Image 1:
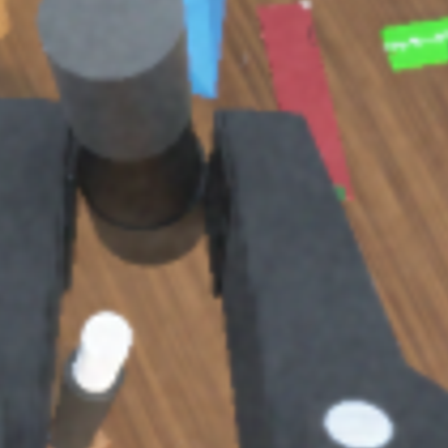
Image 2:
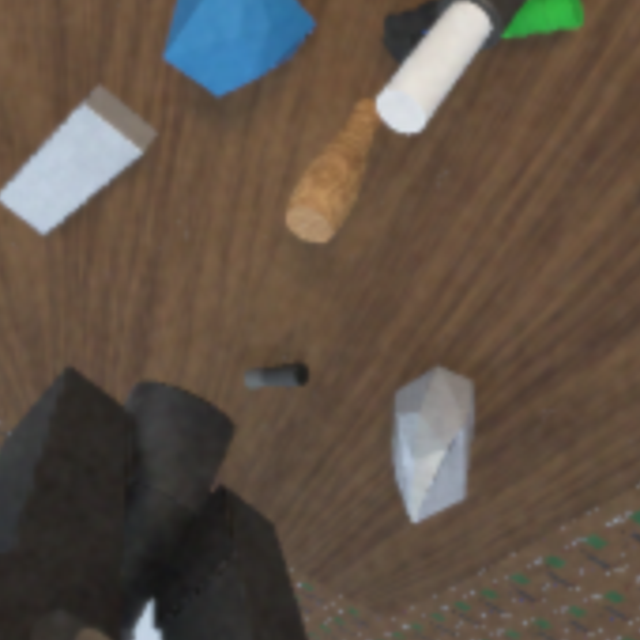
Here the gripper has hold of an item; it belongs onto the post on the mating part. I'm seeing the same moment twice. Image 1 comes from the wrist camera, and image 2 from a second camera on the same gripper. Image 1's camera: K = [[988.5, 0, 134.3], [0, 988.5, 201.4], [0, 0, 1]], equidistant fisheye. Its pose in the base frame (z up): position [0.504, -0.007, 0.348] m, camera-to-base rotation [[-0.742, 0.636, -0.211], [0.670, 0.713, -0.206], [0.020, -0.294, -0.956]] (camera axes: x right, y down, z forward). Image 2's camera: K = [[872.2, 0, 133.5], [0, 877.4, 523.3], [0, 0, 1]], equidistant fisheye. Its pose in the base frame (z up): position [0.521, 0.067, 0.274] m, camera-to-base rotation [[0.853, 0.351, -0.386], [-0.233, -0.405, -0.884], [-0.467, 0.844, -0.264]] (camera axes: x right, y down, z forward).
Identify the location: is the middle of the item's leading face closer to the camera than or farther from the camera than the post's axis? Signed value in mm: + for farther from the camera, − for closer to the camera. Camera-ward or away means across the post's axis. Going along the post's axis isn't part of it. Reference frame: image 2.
-0.1

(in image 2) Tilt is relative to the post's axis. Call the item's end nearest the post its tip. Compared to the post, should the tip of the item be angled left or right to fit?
Right.

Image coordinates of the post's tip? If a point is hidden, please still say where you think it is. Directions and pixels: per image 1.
(107, 336)

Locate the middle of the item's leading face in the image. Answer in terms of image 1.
(150, 210)

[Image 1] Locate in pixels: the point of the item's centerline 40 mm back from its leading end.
(118, 52)

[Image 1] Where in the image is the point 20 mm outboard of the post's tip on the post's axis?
(117, 308)

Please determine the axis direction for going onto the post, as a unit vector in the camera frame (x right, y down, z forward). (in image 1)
[-0.11, 0.37, 0.92]

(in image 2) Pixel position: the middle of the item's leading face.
(184, 408)

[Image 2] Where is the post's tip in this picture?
(400, 112)

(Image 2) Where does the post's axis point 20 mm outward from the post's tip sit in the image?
(347, 183)

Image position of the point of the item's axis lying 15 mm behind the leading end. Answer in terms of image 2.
(139, 509)

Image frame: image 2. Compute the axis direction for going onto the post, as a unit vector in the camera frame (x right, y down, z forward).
[0.57, -0.79, 0.21]

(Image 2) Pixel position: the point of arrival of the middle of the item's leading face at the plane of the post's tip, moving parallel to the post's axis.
(402, 112)

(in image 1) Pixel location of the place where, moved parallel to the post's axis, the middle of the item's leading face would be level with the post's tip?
(106, 337)
